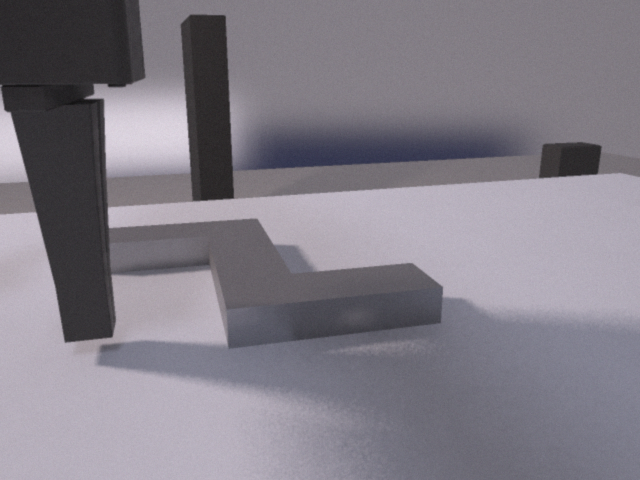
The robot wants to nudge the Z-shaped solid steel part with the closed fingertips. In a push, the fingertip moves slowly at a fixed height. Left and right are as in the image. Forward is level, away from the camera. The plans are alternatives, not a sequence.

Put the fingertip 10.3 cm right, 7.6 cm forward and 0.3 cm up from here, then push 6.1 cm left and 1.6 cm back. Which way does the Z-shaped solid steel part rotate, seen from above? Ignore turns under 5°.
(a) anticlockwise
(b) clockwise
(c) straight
c

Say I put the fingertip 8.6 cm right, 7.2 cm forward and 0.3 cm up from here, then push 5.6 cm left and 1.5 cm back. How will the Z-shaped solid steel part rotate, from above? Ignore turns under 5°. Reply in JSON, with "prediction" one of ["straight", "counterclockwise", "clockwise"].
{"prediction": "straight"}

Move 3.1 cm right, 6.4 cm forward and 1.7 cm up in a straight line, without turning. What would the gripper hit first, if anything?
Nothing

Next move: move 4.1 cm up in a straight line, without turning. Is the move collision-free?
Yes

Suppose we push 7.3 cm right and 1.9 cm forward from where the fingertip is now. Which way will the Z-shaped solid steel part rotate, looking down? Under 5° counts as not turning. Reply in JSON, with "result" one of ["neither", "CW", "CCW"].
{"result": "CCW"}

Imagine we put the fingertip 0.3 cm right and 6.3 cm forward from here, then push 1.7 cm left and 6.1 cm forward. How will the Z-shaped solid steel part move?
It slides, and turns clockwise by about 20° (seen from above).

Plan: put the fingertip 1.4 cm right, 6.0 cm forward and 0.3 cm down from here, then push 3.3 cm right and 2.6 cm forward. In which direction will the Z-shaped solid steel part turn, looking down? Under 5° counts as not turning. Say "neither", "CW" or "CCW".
CW

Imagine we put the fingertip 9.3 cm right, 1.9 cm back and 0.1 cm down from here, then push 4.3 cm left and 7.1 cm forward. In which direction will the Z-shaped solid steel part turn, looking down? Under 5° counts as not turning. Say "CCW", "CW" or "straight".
straight

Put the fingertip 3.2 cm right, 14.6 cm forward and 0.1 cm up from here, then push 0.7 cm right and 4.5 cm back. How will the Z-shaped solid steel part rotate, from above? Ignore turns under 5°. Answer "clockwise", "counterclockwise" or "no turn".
no turn
